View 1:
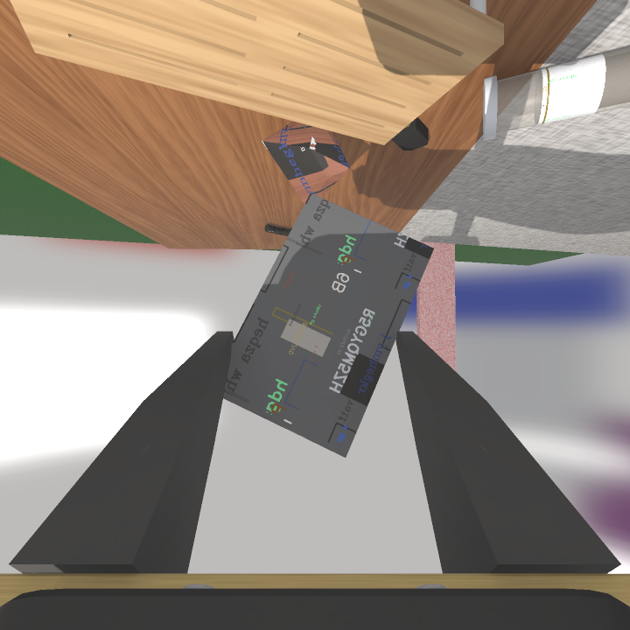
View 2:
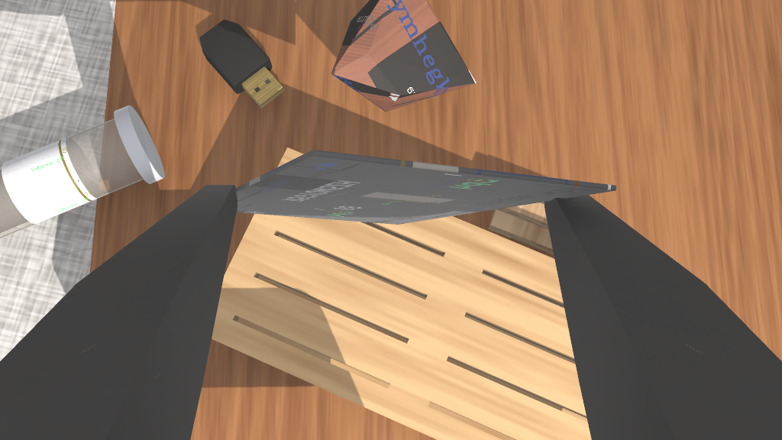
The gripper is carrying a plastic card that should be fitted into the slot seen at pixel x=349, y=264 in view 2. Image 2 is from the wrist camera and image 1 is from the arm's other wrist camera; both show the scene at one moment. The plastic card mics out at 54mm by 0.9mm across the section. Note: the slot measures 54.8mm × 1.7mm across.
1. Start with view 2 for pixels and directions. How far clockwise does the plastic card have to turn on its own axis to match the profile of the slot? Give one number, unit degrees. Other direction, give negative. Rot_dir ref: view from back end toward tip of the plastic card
+23

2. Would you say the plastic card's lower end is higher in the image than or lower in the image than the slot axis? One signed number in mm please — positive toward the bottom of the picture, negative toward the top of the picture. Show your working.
Tip at x=304, y=215, slot at x=349, y=264
Gap along the axis ≈ 51.6 mm
Pushed straight in, it lands at x=321, y=254
Its miss has a component of 10.2 px toward the top of the picture
Scale that way ≈ 2.97 px/mm
Offset = 10.2 / 2.97 = 3.4 mm
So: -3.4

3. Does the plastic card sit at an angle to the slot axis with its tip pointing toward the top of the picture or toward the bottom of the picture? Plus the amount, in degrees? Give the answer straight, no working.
8° up

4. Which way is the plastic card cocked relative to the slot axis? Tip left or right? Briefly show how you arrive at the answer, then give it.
Tip at x=304, y=215
50 mm back along its center line: x=383, y=196
If it were straight, that would be at x=276, y=152
The difference has a component of 105.8 px right
At about 5.1 px/mm, that's 105.8 / 5.1 = 20.7 mm
Its back end leans asin(20.7 / 50) = 24° that way, so its tip points left
So: left

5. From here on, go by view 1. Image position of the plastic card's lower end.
x=371, y=220

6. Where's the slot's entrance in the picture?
x=349, y=89

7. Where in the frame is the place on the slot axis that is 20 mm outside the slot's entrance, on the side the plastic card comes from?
x=348, y=138

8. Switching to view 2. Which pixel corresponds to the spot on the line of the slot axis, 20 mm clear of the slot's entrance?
x=346, y=252

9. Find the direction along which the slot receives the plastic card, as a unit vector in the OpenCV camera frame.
[-0.01, 0.24, 0.97]

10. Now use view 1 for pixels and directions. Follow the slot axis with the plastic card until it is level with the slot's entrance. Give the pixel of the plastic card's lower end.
x=371, y=95
